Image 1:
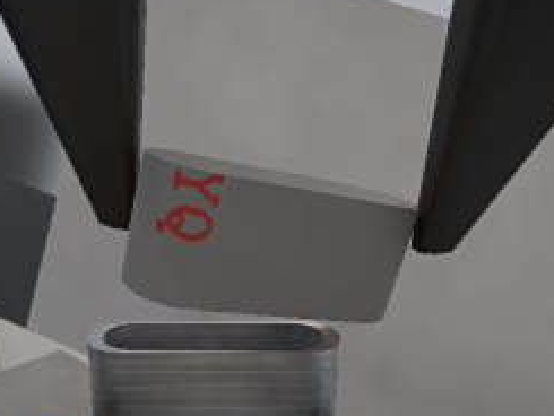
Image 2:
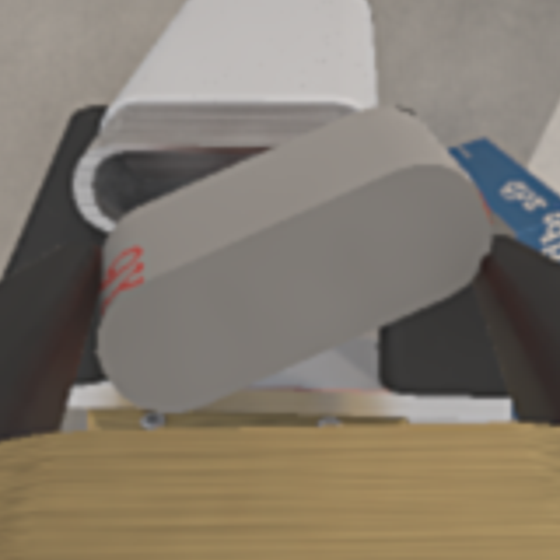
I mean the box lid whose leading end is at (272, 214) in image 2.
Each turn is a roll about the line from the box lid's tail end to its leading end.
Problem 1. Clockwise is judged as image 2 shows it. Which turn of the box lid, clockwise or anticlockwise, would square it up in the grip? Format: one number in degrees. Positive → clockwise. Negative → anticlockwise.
21
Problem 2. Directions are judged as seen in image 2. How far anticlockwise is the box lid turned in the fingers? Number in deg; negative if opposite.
21
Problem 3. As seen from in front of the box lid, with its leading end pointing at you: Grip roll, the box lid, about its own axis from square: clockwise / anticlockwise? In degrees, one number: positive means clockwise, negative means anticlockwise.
21
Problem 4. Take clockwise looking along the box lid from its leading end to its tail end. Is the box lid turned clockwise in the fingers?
yes
